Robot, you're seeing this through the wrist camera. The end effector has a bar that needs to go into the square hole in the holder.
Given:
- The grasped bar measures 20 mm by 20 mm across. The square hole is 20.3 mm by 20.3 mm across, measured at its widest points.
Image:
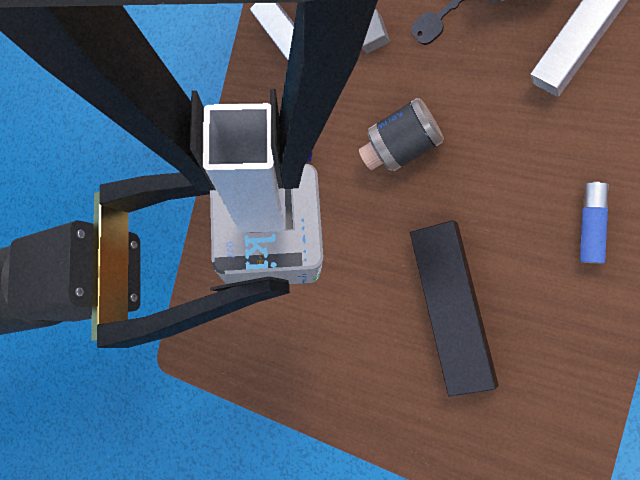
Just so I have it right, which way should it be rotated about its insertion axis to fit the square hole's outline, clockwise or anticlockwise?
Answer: Anticlockwise

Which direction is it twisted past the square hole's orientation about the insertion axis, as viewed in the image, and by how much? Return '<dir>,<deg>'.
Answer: clockwise,2

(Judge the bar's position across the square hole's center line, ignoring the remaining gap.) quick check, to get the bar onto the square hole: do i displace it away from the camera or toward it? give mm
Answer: away from the camera, 6 mm

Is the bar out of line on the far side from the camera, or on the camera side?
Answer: On the camera side, 6 mm.

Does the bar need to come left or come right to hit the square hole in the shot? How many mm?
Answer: Right, 4 mm
